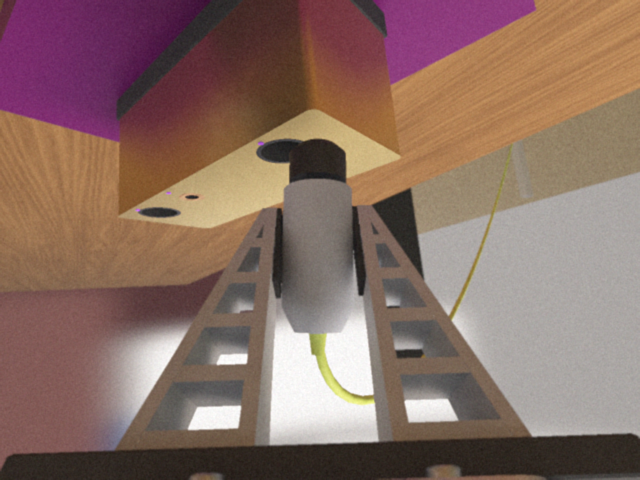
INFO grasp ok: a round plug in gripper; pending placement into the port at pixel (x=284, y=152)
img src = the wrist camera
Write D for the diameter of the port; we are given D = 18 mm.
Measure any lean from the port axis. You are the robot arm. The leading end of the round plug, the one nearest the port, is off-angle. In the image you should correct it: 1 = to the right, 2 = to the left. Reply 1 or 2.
2

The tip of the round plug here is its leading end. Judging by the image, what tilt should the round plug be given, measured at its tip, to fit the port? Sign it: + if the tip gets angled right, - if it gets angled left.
-5°

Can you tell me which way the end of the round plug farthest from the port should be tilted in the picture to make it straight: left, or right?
Right

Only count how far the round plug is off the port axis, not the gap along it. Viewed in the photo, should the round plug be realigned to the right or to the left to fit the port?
Left

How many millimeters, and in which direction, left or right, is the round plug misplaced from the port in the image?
11.2 mm, right

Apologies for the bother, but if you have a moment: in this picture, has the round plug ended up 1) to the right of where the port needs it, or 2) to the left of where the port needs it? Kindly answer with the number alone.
1

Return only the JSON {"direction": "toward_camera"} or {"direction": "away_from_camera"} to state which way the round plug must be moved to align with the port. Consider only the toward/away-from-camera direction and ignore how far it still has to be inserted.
{"direction": "away_from_camera"}

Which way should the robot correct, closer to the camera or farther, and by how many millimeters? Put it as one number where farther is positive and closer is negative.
+23.6 mm
